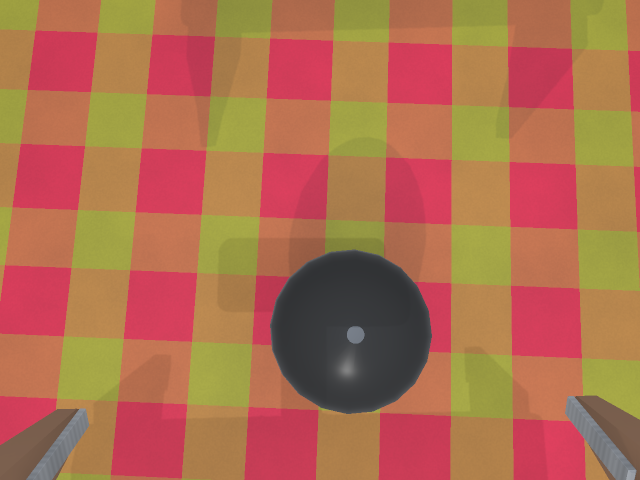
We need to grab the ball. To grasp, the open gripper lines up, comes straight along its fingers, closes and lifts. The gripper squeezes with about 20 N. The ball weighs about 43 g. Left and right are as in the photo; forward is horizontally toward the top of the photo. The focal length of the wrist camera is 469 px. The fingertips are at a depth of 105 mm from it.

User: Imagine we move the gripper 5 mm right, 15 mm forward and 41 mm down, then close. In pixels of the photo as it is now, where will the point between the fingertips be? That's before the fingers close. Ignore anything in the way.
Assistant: (342, 331)

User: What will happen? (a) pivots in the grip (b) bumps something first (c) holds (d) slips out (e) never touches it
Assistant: c

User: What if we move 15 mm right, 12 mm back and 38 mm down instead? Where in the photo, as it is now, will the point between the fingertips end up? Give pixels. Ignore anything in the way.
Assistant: (373, 423)

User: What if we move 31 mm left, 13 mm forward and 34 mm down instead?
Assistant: (223, 339)

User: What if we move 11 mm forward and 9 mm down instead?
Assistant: (326, 355)

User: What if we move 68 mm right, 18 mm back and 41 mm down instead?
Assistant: (547, 440)

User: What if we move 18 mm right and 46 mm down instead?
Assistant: (380, 377)

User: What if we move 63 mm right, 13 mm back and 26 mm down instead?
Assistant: (553, 438)

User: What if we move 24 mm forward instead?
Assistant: (326, 302)

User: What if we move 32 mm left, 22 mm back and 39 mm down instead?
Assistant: (217, 456)
